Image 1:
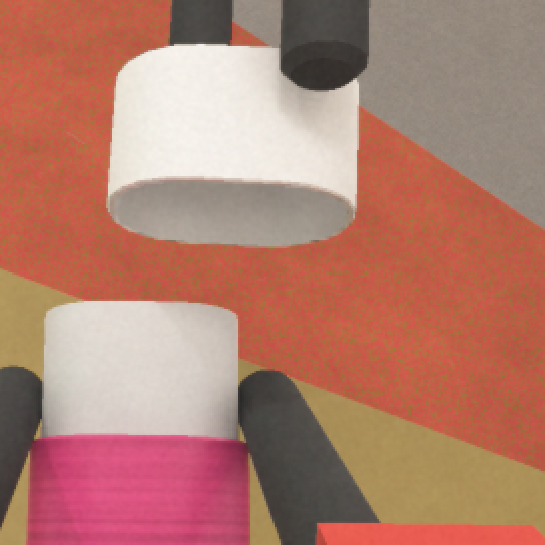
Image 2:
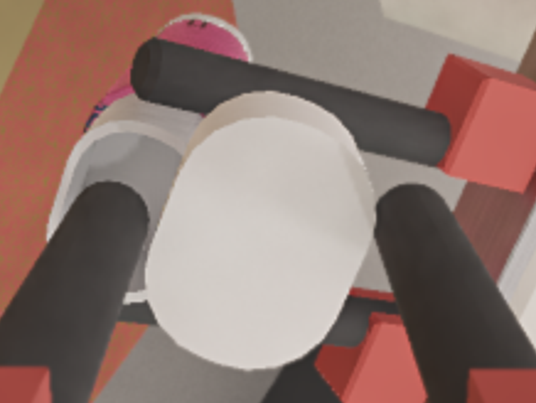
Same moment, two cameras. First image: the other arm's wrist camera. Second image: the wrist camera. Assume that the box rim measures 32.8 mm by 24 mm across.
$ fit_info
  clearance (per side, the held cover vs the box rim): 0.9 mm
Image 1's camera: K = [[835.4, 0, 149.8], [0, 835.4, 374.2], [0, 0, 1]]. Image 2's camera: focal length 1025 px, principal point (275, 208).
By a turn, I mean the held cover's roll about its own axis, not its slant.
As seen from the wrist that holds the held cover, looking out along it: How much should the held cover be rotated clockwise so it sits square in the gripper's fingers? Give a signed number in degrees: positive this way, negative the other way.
-22
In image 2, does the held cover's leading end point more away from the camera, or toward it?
away
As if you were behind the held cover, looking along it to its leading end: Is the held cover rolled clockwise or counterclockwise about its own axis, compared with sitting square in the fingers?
clockwise
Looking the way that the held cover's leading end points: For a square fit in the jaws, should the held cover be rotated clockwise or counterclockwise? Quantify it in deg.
22° counterclockwise
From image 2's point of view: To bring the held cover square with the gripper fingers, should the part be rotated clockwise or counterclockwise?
counterclockwise
